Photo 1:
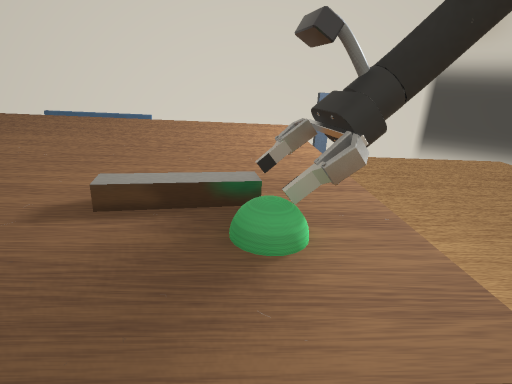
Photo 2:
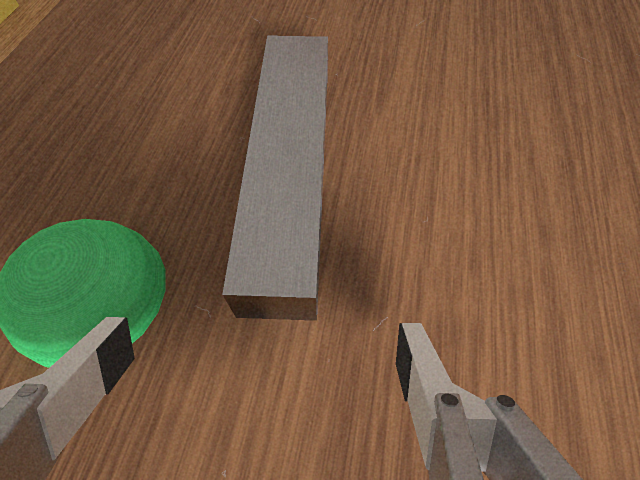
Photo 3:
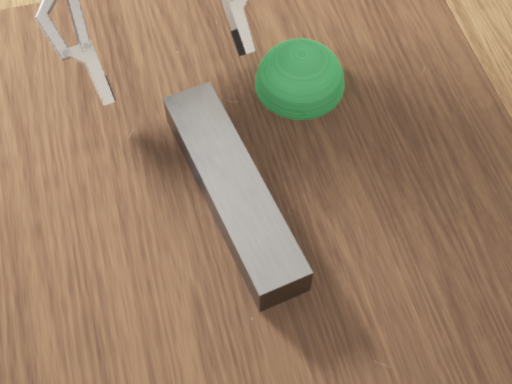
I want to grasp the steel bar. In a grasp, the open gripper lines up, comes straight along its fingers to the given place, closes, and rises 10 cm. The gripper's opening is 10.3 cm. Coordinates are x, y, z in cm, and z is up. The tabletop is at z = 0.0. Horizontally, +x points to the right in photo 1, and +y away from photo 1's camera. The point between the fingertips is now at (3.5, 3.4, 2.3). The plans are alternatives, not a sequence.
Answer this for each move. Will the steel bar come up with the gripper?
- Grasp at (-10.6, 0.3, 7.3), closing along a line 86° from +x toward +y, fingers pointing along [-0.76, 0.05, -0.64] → No
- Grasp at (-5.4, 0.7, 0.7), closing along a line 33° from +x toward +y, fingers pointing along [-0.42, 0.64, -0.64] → No
